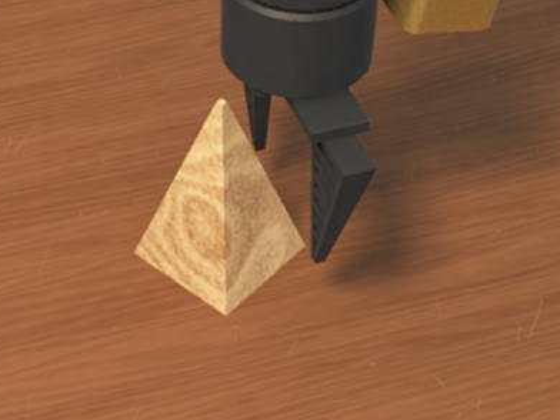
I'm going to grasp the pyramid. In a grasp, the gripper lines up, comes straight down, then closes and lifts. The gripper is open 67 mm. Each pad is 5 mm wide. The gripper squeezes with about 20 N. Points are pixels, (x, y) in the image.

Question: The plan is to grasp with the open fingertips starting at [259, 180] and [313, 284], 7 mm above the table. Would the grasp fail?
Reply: Yes
